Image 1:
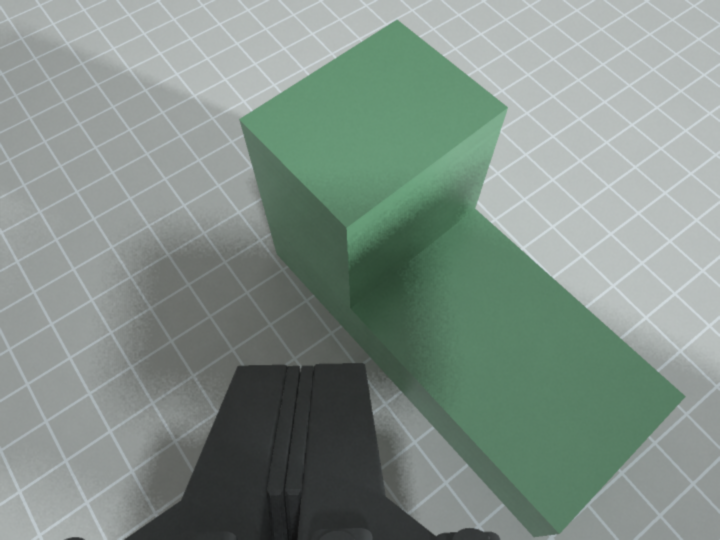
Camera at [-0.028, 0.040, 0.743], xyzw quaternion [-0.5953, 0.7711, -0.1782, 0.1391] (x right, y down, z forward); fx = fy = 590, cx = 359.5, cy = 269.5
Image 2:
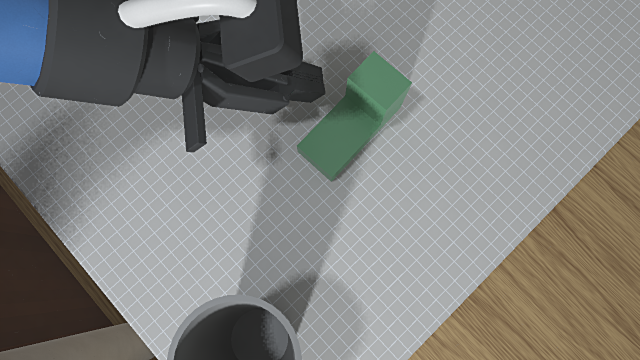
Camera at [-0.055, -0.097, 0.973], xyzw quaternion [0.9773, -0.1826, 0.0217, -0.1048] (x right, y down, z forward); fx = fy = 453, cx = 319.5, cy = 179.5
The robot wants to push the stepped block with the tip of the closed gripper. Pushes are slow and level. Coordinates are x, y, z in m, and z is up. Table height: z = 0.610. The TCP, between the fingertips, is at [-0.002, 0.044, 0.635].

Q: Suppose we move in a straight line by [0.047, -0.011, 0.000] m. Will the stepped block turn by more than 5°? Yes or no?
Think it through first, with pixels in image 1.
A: The push goes from [303, 408] to [306, 186].
In image 1, it goes mostly up.
The center of mass is at [424, 262]. Projected to the push's height, it's at [427, 248].
The push's line passes left of the center of mass.
Pushing up, left of the center of mass, turns it clockwise.
Answer: Yes
